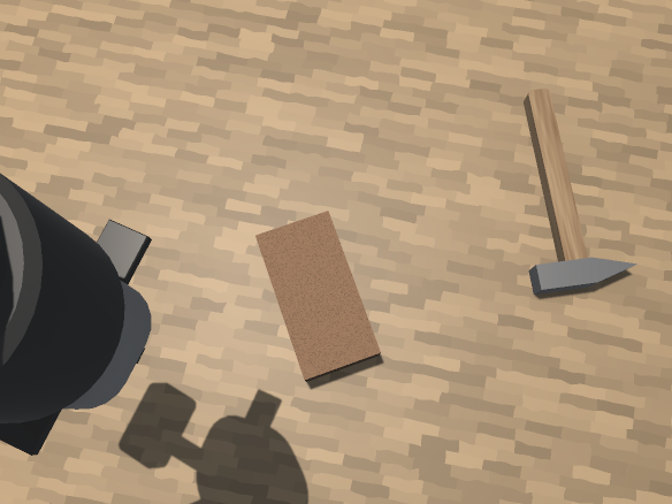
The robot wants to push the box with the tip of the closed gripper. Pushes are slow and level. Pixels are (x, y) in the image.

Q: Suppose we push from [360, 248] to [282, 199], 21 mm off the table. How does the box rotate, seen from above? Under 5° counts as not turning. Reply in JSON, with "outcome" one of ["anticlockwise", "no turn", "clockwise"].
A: {"outcome": "anticlockwise"}
